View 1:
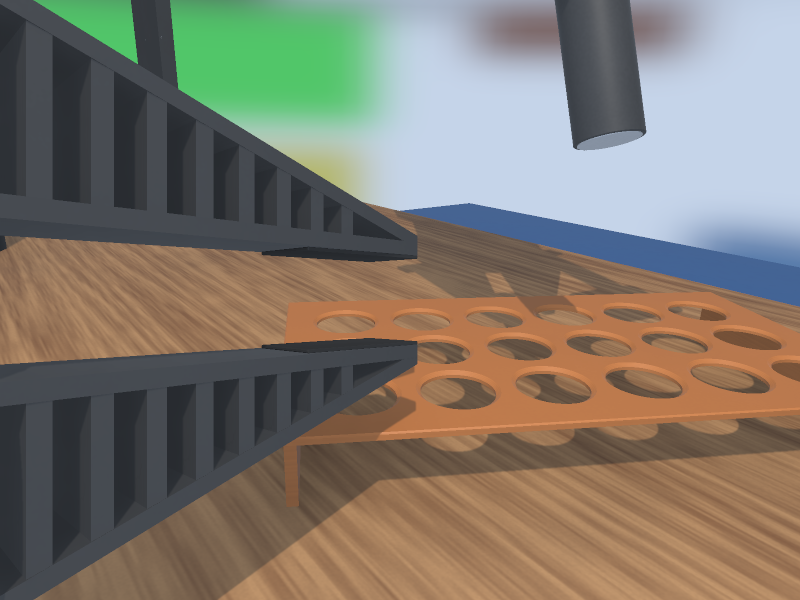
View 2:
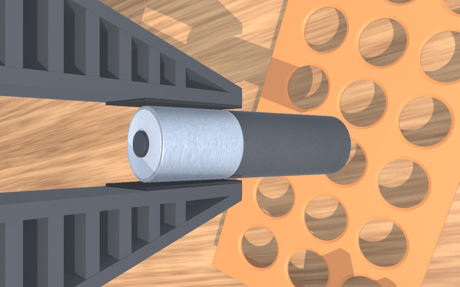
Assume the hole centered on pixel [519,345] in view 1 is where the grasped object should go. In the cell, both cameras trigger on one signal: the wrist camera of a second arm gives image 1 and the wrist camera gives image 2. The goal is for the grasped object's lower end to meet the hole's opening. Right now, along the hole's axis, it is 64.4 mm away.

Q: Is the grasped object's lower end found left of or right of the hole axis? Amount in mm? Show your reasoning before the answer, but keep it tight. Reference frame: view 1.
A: Tip at [609, 141], hole at [519, 345]
Gap along the axis ≈ 64.4 mm
Pushed straight in, it lands at [579, 363]
Its miss has a component of 61.2 px right
Scale that way ≈ 3.34 px/mm
Offset = 61.2 / 3.34 = 18.3 mm
=> 18.3 mm right
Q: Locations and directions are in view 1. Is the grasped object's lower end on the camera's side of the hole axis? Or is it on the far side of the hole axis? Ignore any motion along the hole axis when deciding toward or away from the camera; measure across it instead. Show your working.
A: View 1: tip at [609, 141], hole at [519, 345]
View 2: tip at [328, 145], hole at [342, 161]
Let g be the gap along the axis, d the offset away from view 1's camera, and s the offset to the right in view 1
s ≈ 18.4 mm
In view 1 it looks 56.0 mm out along the axis: 0.93 g + 0.38 d - 0.02 s = 56.0
In view 2 it looks -5.7 mm across the axis (down is positive): -0.75 d - 0.66 s = -5.7
Solving: g = 64.1 mm, d = -8.6 mm
=> camera's side
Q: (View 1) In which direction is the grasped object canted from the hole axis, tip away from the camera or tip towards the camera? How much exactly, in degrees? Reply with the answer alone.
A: 15 degrees towards
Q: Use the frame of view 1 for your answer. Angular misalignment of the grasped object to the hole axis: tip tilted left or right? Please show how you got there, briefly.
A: Tip at [609, 141]
30 mm back along its center line: [594, 28]
If it were straight, that would be at [625, 15]
The difference has a component of 28.5 px left
At about 4.13 px/mm, that's 28.5 / 4.13 = 6.9 mm
Its back end leans asin(6.9 / 30) = 13° that way, so its tip points right
=> right
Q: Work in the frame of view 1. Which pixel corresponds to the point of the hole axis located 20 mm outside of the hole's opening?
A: [525, 286]
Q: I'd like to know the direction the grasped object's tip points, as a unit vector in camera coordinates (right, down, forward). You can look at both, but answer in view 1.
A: [0.13, 0.99, 0.01]
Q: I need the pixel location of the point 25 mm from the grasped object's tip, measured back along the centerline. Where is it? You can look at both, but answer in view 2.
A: [269, 144]
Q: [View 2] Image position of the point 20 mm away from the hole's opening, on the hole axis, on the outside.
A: [325, 163]
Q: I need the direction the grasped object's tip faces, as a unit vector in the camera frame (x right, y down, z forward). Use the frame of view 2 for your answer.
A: [0.80, 0.00, 0.60]
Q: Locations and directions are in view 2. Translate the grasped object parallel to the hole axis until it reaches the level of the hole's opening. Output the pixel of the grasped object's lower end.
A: [385, 144]
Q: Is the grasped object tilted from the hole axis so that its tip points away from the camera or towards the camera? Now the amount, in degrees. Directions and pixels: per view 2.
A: 20 degrees towards
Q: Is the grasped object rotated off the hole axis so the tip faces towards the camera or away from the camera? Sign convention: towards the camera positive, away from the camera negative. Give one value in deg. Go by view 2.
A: 20
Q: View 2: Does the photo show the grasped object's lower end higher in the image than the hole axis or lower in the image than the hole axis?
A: higher
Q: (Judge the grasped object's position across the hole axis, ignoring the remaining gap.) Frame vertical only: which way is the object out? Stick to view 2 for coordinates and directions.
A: Toward the top
